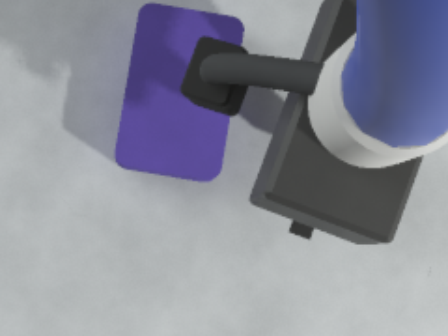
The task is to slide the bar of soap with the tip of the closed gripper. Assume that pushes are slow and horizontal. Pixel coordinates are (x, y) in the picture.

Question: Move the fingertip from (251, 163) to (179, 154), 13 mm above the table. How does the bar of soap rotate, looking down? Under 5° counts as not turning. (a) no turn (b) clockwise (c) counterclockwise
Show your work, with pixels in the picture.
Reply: In the picture, it goes mostly left.
The center of mass is at (178, 93).
The push's line passes below the center of mass.
Pushing left, below the center of mass, turns it clockwise.
Answer: b
